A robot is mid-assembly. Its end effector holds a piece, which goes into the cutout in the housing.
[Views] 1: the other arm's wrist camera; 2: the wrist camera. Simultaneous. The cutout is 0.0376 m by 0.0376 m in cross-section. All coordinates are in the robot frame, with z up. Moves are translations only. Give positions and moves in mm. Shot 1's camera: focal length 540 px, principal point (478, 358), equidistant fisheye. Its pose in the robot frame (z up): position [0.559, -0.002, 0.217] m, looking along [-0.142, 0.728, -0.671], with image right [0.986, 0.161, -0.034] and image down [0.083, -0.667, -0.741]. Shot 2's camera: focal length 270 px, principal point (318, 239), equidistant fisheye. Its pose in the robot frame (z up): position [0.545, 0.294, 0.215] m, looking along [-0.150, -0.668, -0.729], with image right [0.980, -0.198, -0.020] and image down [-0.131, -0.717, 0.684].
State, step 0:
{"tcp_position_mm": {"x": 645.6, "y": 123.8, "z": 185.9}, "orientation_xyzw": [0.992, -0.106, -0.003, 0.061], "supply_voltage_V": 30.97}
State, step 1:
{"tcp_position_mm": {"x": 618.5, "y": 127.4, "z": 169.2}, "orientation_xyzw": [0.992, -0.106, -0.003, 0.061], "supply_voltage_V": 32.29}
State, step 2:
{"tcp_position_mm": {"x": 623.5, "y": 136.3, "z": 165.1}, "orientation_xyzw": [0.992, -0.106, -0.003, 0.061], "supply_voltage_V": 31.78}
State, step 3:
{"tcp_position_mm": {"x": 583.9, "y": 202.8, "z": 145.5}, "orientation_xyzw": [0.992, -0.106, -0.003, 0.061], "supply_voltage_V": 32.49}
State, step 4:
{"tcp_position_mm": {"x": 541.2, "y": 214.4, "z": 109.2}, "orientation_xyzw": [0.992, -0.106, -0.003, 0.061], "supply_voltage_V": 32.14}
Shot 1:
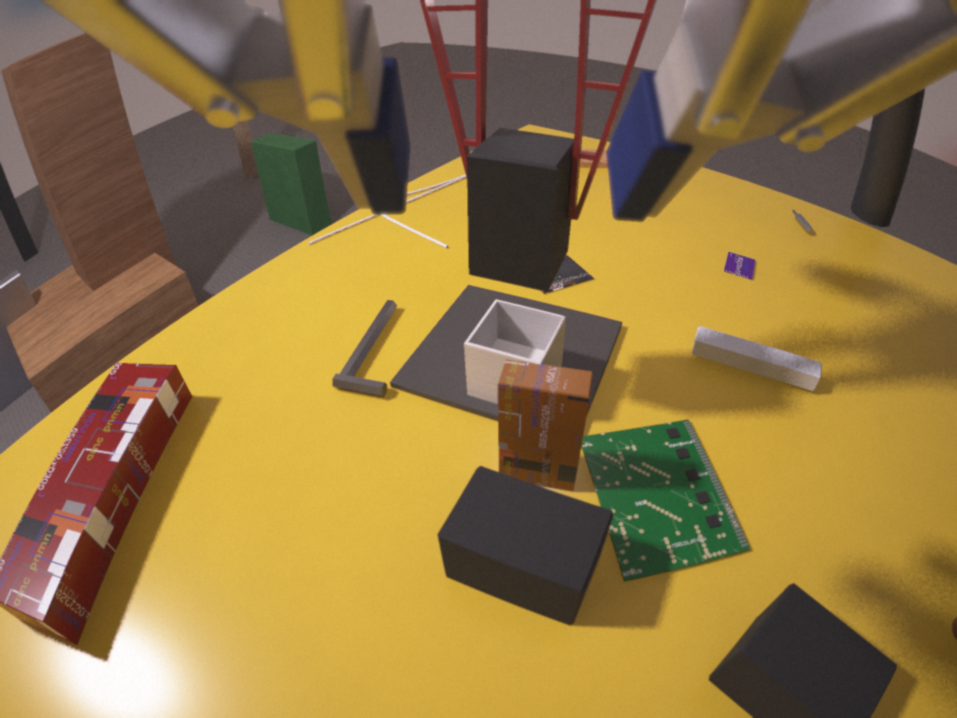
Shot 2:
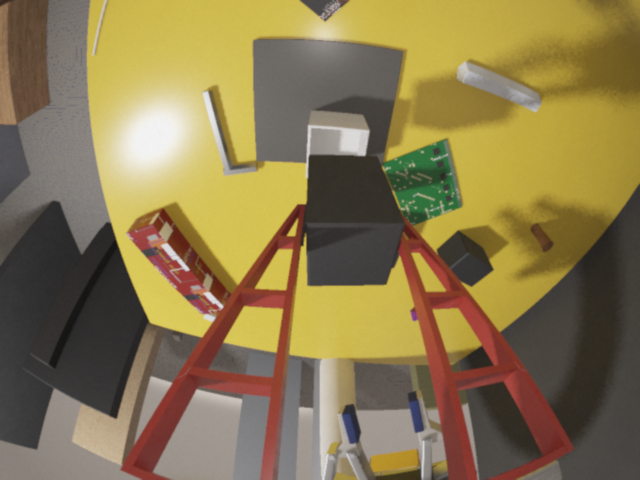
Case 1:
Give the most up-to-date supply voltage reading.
32.14 V
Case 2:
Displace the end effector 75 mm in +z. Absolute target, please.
{"x": 541.2, "y": 214.4, "z": 184.2}
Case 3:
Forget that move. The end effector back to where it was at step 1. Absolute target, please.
{"x": 618.5, "y": 127.4, "z": 169.2}
